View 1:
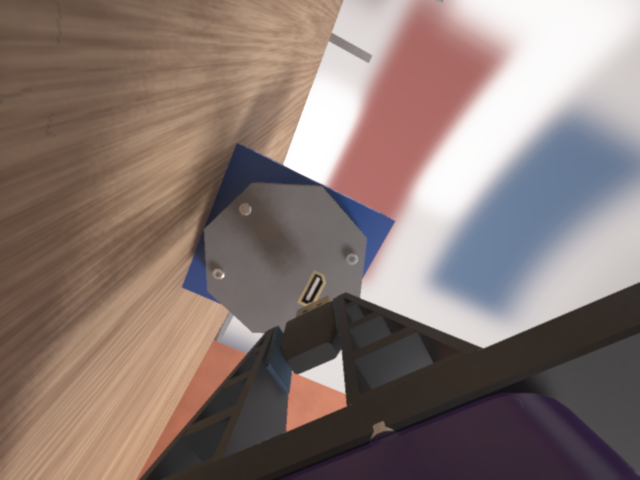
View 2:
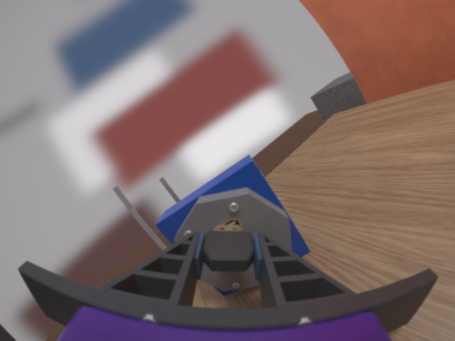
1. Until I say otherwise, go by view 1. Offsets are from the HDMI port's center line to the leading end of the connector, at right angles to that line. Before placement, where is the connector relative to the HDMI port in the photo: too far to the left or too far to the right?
It's too far to the right.
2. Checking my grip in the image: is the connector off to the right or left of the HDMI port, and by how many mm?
Right, 1.0 mm
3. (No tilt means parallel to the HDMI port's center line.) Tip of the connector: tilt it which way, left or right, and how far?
2° to the left
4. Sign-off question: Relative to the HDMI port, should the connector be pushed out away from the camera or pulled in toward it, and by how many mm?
In toward the camera, 3.6 mm
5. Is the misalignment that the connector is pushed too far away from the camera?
Yes
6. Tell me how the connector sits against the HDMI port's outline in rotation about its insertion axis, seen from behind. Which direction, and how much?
Clockwise, 36 degrees
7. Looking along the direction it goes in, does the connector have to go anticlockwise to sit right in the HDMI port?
Yes
